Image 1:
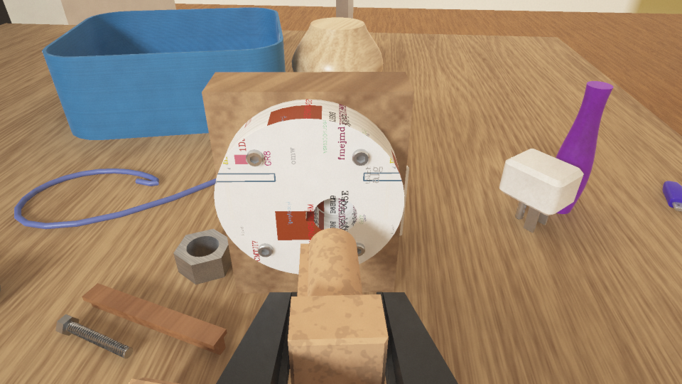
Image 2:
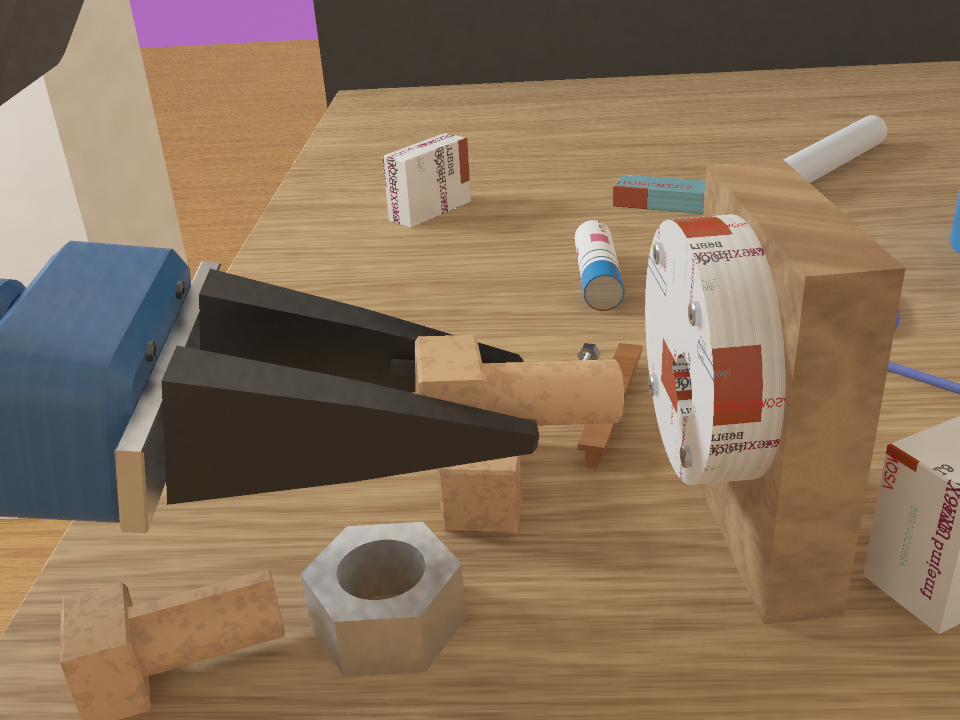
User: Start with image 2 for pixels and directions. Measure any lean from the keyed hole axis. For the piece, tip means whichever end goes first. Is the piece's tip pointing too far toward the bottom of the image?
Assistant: Yes
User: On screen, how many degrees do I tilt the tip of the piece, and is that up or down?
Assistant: 3°, up
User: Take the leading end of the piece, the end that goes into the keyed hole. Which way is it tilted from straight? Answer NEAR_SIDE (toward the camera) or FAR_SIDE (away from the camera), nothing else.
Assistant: FAR_SIDE
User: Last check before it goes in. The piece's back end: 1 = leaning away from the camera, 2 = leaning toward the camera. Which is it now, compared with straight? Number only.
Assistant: 2
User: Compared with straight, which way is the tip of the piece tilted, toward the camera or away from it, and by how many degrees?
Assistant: Away from the camera, 3°
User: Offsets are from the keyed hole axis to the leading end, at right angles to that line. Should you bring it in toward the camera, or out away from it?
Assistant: In toward the camera
